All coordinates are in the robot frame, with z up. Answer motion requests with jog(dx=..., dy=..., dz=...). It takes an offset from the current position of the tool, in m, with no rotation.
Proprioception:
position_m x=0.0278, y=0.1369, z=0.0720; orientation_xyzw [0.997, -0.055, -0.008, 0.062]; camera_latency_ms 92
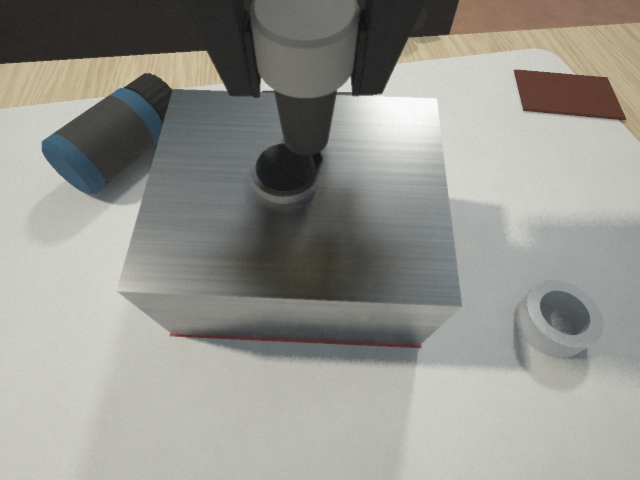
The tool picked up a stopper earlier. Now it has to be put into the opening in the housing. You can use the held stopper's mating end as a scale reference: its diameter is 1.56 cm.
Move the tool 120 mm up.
jog(dx=0.0000, dy=0.0000, dz=0.1200)
